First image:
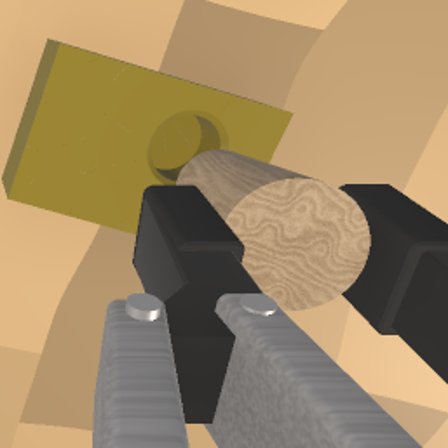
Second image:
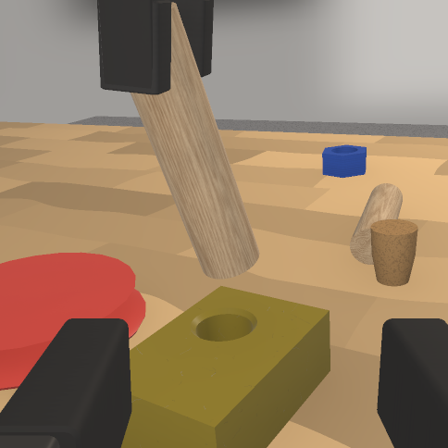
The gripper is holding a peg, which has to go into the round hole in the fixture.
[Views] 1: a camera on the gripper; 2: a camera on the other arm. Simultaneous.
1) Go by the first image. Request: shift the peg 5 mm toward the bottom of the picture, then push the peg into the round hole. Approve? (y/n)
No. That move goes the wrong way. Swing the peg's tail end 14.4 degrees to the right and 8.7 degrees toward the bottom of the picture, pivoting on its tip. Move the peg 5 mm toward the top of the picture. Then push it straight in.
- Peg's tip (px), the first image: (215, 187)
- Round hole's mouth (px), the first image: (187, 150)
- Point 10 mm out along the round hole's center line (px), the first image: (198, 156)
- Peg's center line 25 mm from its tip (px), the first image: (228, 197)
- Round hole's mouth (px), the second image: (223, 323)
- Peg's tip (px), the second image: (230, 259)
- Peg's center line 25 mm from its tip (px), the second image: (210, 206)
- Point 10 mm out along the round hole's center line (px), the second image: (221, 301)
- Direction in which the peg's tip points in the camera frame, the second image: [0.30, 0.81, 0.51]
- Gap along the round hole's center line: 29 mm
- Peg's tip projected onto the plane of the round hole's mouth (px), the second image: (236, 325)
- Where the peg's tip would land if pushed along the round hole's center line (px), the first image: (184, 165)
